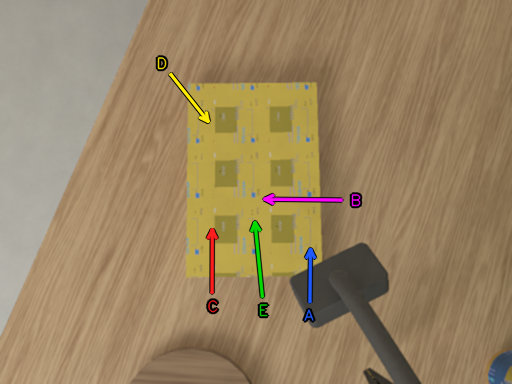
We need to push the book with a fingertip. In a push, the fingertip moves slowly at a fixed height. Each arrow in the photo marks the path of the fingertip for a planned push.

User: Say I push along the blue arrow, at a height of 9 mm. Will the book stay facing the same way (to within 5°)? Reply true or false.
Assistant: false
